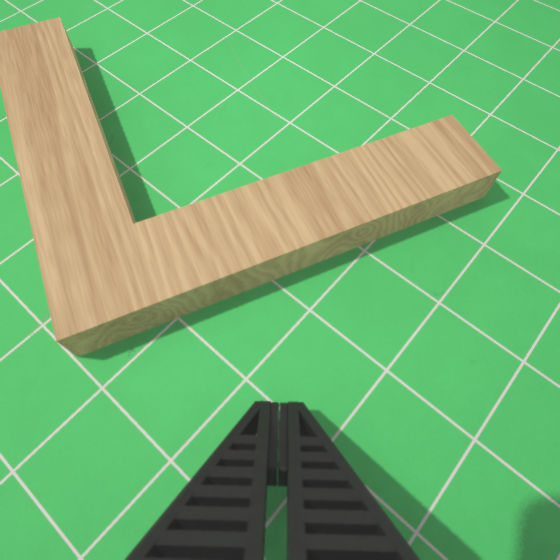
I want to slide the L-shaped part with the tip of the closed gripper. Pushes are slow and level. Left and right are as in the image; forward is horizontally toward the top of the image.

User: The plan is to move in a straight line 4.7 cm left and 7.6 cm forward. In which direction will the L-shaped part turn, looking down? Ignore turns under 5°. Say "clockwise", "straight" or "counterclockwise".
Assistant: clockwise
